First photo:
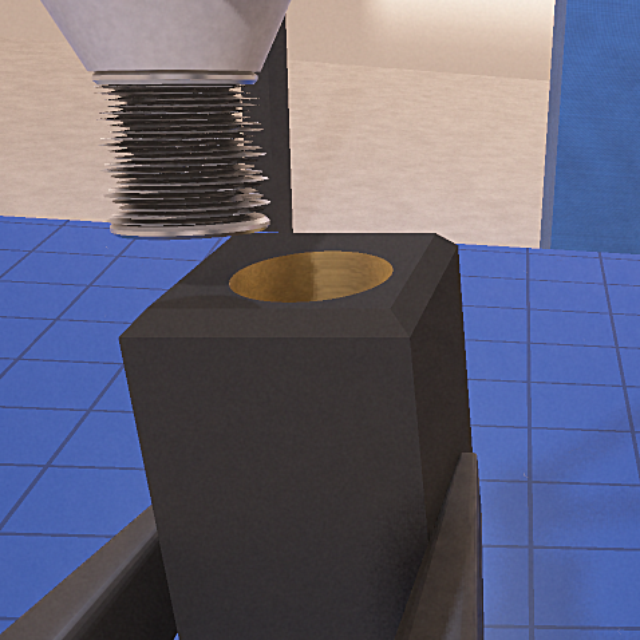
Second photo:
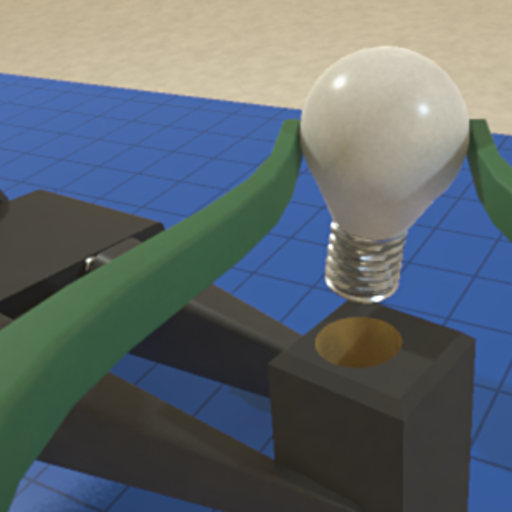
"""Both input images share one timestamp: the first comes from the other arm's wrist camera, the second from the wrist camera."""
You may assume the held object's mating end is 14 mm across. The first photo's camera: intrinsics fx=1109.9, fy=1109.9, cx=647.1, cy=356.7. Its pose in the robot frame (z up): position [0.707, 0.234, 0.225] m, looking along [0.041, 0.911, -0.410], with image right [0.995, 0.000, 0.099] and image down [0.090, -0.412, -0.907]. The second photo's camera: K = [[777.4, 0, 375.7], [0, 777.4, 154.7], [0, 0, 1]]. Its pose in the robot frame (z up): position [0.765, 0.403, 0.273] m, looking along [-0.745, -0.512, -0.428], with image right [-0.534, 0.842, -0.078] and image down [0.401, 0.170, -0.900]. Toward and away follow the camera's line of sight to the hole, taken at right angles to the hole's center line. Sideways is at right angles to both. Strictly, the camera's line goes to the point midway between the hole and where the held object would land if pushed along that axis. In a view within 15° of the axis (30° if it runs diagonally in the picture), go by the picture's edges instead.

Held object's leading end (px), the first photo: [192, 231]
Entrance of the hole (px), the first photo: [312, 275]
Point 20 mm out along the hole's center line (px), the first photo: [286, 64]
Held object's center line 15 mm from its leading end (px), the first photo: [174, 59]
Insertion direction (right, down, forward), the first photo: [0.00, 0.92, 0.39]
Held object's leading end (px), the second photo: [360, 282]
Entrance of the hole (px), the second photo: [358, 341]
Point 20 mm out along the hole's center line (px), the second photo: [356, 240]
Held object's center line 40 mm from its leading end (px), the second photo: [392, 81]
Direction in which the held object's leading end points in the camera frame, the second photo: [-0.14, 0.89, 0.44]
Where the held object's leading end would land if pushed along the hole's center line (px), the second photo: [361, 309]
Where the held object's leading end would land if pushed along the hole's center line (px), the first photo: [202, 293]

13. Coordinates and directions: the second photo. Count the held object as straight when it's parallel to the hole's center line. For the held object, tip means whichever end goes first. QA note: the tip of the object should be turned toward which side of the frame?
Right

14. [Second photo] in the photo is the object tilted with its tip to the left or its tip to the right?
left

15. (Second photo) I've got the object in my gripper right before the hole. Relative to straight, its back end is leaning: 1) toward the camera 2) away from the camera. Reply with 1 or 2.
1

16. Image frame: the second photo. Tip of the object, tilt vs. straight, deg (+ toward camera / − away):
-5°

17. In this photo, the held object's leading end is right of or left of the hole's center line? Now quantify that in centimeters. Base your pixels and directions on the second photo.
Right, 0.1 cm

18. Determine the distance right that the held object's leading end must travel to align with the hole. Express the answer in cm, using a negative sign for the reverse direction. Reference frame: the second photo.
-0.1

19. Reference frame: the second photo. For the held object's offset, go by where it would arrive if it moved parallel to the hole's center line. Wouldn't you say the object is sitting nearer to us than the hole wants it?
No

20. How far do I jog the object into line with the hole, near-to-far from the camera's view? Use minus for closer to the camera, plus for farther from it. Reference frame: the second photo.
-10 mm

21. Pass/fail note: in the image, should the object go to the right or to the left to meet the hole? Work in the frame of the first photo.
To the right
